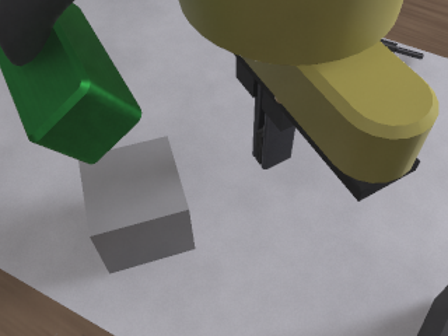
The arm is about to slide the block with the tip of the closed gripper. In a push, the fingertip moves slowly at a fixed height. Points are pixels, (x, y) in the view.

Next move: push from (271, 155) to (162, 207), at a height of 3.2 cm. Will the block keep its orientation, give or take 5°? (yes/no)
no
